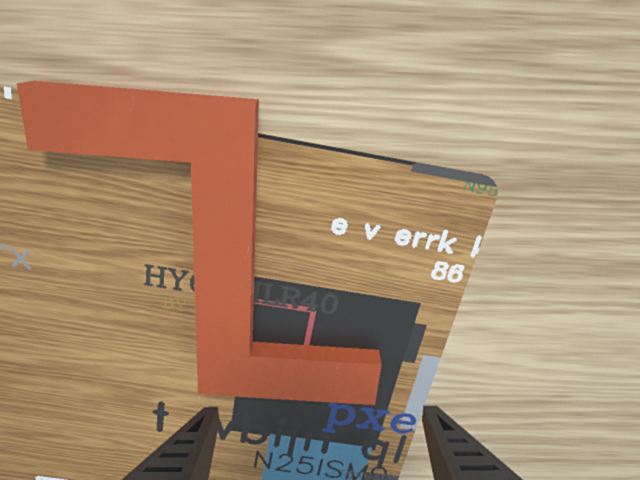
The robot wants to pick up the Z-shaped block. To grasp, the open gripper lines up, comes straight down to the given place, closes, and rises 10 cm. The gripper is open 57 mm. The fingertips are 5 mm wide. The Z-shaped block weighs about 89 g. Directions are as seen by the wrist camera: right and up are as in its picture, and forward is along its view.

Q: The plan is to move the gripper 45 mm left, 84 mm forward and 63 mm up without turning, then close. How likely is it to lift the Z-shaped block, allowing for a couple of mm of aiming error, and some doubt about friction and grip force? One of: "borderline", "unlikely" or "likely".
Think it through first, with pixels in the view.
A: Open fingertips: (161, 209) and (285, 208)
Their height above the table: 6 mm
Way in: clear.
The fingers overlap it by 6 mm from their tips.
Width at the pads: 27 mm
Once gripped, the pads press on it about 5° from head-on.
Weight: about 89 g
Center of mass: (225, 262), 28 mm horizontally from the middle of where it's gripped
The pads can hold that.
Answer: likely
